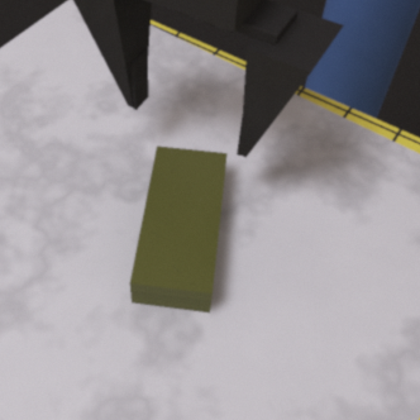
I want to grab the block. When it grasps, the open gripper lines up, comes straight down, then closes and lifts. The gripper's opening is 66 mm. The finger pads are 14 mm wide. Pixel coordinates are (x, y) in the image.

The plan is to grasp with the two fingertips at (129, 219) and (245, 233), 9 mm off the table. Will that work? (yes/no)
yes
